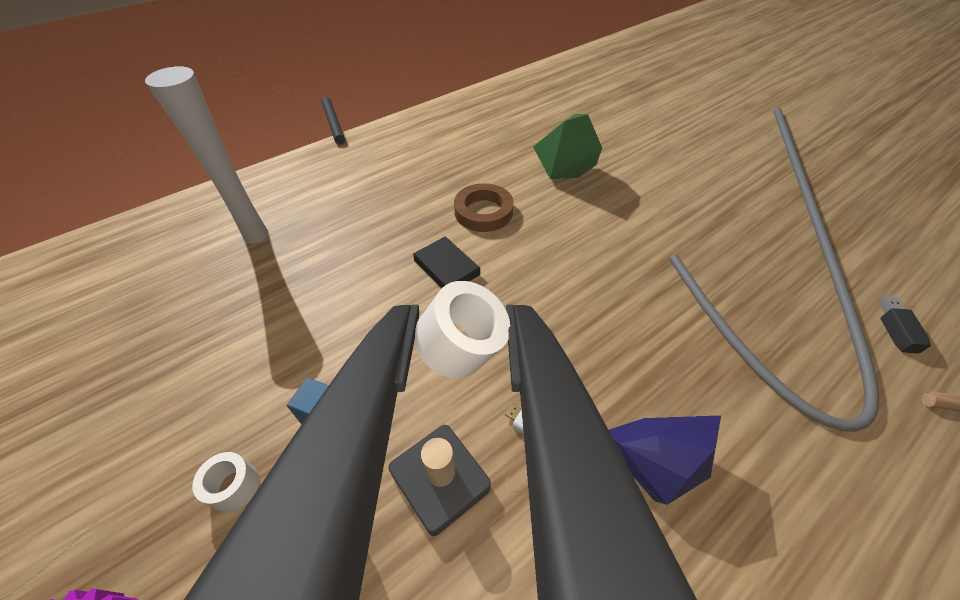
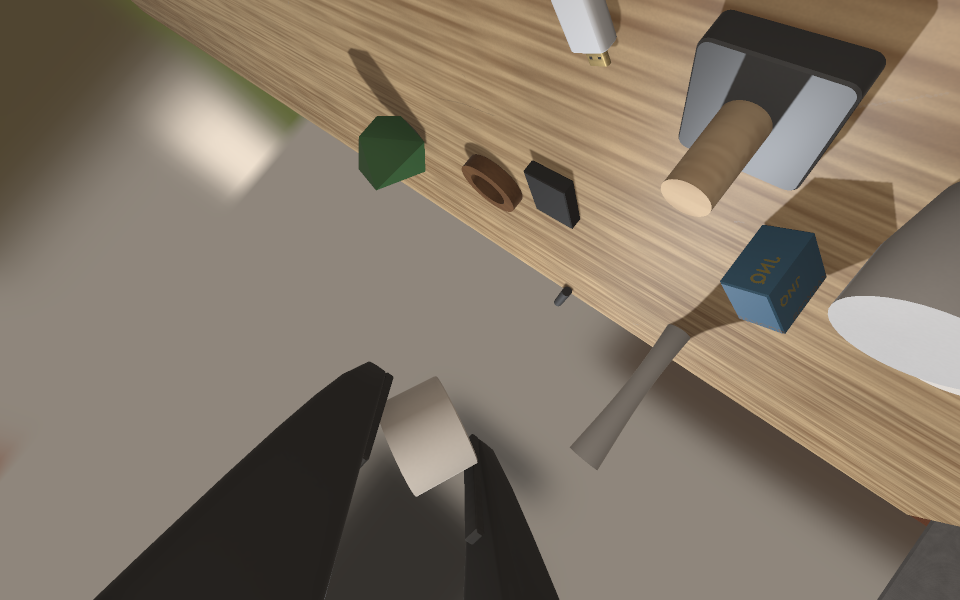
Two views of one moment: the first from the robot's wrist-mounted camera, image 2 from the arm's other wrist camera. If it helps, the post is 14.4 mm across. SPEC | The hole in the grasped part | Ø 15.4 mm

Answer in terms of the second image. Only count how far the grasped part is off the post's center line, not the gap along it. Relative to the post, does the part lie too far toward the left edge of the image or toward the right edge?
It lies too far toward the left edge.

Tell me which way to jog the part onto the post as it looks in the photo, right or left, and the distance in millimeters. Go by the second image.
Right, 12 millimeters

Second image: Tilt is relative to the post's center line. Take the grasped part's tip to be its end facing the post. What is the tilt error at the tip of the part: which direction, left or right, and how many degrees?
Right, 24°

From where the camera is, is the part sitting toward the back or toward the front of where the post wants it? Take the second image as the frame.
back

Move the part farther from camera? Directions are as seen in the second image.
No

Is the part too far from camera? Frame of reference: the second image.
Yes

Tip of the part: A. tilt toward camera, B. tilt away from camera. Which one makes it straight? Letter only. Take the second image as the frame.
A
